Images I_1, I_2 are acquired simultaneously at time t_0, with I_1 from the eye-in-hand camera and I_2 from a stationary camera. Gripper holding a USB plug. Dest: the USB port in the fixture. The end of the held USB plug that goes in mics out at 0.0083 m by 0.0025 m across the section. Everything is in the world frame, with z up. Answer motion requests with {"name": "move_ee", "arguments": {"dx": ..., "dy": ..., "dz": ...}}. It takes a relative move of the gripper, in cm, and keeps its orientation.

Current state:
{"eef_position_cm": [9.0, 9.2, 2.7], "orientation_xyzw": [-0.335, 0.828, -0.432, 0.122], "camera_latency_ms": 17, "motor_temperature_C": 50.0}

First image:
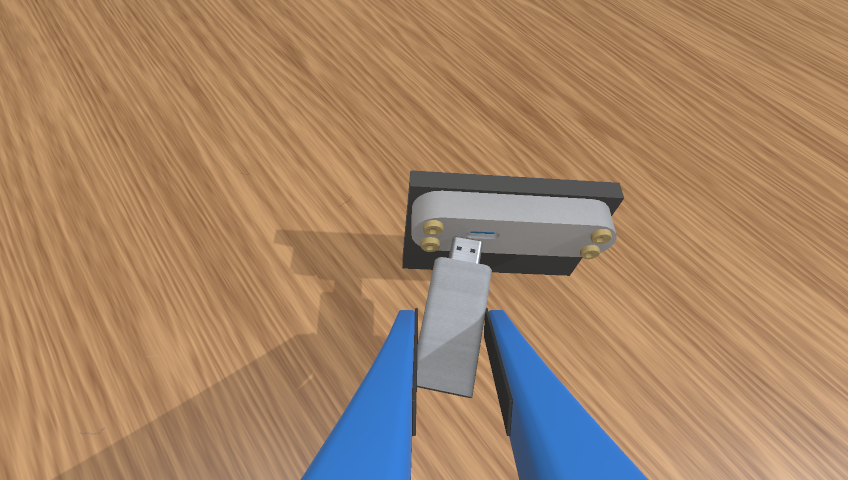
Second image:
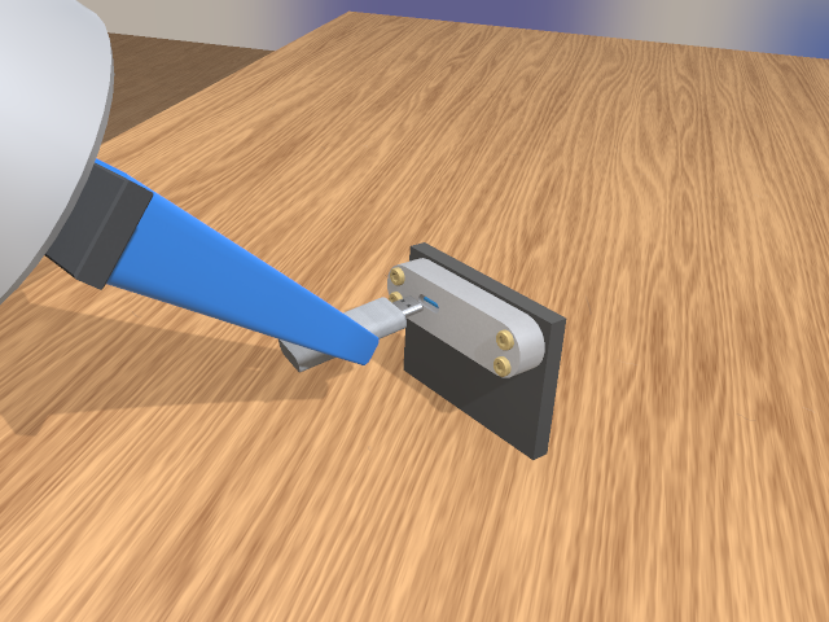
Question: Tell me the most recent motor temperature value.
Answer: 50.0 C
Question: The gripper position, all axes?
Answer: [9.0, 9.2, 2.7]
